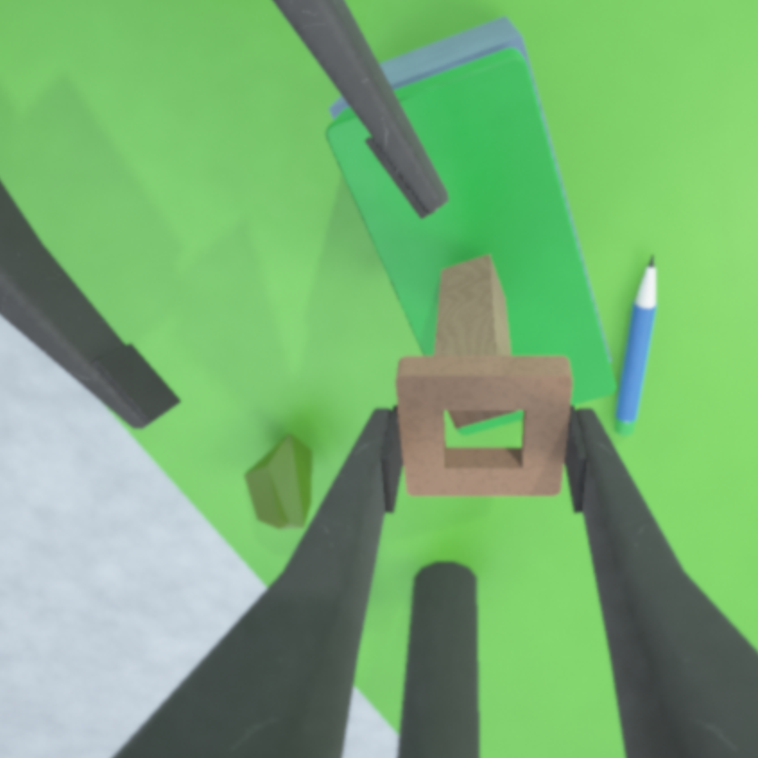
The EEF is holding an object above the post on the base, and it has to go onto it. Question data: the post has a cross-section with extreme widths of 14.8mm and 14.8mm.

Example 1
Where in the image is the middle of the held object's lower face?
(483, 419)
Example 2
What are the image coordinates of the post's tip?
(475, 394)
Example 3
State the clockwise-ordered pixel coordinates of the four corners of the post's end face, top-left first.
(431, 377), (497, 357), (517, 411), (455, 429)
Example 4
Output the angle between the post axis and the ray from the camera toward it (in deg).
33.8°
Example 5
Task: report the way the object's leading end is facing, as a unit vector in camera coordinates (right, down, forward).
[0.00, -0.60, 0.80]
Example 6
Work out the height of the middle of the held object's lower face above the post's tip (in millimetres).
5 mm
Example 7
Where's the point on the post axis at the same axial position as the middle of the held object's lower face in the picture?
(475, 407)
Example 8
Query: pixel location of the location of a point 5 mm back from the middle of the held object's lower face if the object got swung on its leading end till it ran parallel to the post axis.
(484, 433)
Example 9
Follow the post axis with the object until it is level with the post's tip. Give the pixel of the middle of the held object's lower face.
(483, 406)
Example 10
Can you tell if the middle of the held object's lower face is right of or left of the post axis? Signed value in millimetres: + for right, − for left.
2
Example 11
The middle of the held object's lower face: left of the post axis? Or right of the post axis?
right
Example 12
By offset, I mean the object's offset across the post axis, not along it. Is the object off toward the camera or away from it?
away
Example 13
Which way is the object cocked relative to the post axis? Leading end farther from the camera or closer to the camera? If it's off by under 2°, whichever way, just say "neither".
closer
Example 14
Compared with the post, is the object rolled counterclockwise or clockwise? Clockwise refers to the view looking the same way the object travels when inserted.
clockwise
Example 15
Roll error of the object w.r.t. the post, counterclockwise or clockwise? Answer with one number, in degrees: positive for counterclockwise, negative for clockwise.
-18.6
